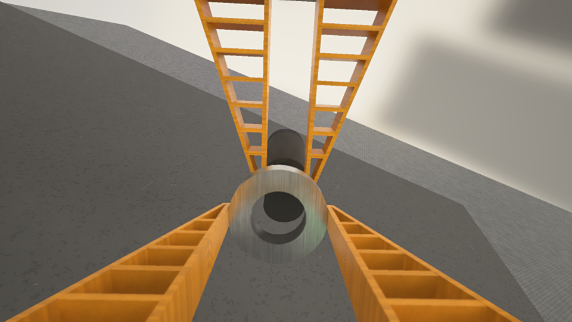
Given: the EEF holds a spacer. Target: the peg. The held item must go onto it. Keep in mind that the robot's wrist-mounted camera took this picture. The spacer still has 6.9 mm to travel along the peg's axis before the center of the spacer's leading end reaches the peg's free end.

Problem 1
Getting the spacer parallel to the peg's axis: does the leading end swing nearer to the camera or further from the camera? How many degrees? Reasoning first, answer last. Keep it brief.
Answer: Leading end at (278, 210)
10 mm back along its center line: (278, 217)
If it were straight, that would be at (277, 222)
The difference has a component of 4.4 px nearer to the camera
At about 1.58 px/mm, that's 4.4 / 1.58 = 2.8 mm
Its rear end leans asin(2.8 / 10) = 16° that way, so its leading end points further from the camera
Final answer: nearer, 16°
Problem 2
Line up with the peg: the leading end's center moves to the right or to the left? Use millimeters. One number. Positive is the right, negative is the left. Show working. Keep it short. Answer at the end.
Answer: Leading end at (278, 210), peg at (283, 206)
Gap along the axis ≈ 6.9 mm
Pushed straight on, it lands at (278, 202)
Its miss has a component of 5.1 px to the left
Scale that way ≈ 1.79 px/mm
Offset = 5.1 / 1.79 = 2.8 mm
Final answer: 2.8
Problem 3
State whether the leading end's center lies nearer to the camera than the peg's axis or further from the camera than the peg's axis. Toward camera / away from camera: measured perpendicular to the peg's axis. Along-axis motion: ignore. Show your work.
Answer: Leading end at (278, 210), peg at (283, 206)
Gap along the axis ≈ 6.9 mm
Pushed straight on, it lands at (278, 202)
Its miss has a component of 3.6 px nearer to the camera
Scale that way ≈ 1.46 px/mm
Offset = 3.6 / 1.46 = 2.5 mm
Final answer: nearer
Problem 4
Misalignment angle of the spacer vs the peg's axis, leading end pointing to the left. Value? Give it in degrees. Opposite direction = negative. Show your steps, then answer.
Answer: Leading end at (278, 210)
10 mm back along its center line: (278, 217)
If it were straight, that would be at (277, 222)
The difference has a component of 0.3 px to the right
At about 2.01 px/mm, that's 0.3 / 2.01 = 0.1 mm
Its rear end leans asin(0.1 / 10) = 1° that way, so its leading end points to the left
Final answer: 1
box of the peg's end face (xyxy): [263, 188, 304, 222]
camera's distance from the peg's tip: 15.2 cm
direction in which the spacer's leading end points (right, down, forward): [-0.02, -0.19, 0.98]
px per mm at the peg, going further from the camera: 1.4
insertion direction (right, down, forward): [0.01, -0.46, 0.89]
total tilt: 16°
